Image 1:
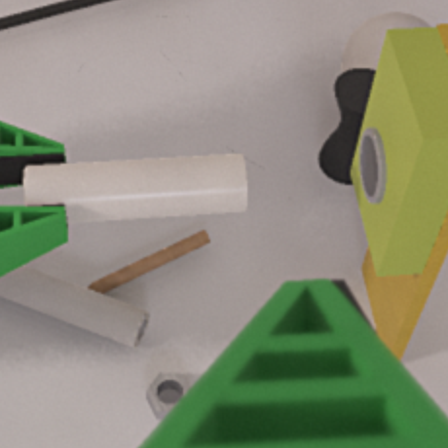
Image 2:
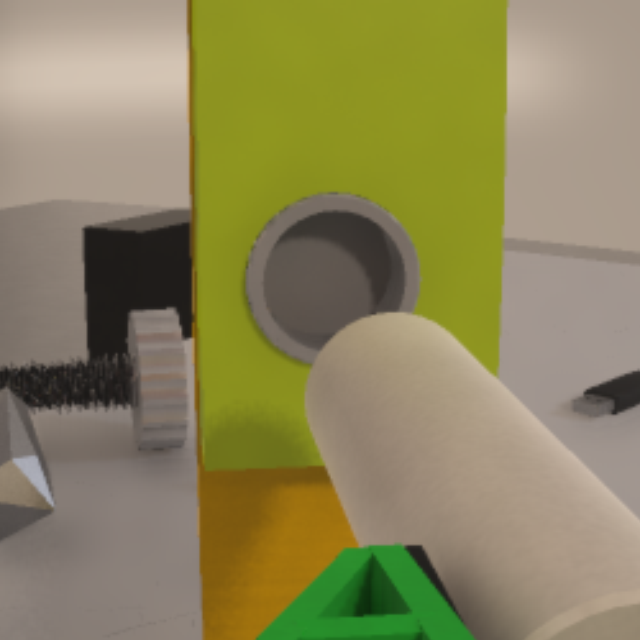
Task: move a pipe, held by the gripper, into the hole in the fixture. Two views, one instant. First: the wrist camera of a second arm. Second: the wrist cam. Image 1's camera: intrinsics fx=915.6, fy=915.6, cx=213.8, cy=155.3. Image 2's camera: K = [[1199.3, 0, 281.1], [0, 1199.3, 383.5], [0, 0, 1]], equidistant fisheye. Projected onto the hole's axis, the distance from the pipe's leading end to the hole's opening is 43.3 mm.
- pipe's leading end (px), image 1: x=243, y=182
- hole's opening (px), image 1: x=369, y=165
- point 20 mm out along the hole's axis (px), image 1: x=311, y=169
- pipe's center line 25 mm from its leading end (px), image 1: x=170, y=187
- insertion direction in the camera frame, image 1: [0.99, -0.06, 0.10]
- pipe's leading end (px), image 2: x=390, y=397
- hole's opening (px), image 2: x=334, y=282
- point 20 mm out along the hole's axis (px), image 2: x=357, y=310
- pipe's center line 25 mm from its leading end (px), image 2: x=441, y=471
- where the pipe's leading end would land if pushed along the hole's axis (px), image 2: x=334, y=315
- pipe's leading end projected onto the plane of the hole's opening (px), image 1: x=366, y=174
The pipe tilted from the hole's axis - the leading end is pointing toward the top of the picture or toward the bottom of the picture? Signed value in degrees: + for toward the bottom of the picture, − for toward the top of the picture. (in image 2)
0
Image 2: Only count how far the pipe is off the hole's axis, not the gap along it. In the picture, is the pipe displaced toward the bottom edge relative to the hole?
Yes
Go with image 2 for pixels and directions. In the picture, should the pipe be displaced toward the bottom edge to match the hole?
No
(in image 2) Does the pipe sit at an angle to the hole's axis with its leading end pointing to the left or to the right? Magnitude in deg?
0°
